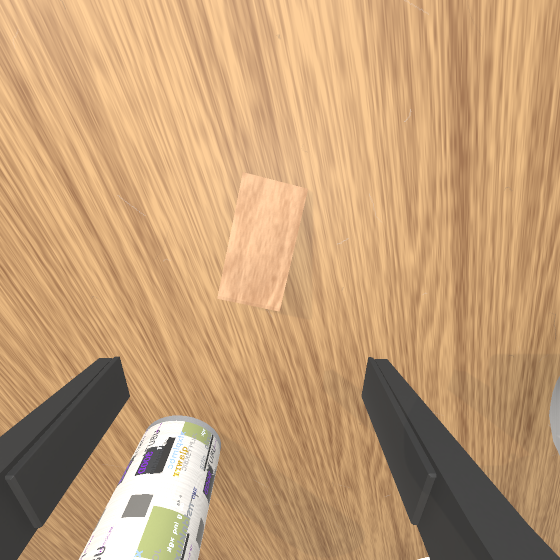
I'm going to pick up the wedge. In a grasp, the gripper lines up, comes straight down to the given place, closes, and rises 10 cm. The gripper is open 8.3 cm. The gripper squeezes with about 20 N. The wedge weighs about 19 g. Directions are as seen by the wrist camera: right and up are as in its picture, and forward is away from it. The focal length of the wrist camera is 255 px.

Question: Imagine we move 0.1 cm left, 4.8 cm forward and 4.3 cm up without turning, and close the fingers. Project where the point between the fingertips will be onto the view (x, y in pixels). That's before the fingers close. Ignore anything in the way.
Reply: (256, 263)

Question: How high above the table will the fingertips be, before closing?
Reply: 2.4 cm

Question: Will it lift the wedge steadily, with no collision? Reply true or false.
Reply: false

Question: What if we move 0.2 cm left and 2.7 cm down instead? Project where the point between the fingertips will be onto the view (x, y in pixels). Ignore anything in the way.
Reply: (240, 453)

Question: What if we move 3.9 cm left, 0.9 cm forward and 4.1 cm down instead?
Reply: (147, 473)

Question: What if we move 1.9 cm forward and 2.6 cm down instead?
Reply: (251, 422)

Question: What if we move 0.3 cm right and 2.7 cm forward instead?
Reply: (261, 354)
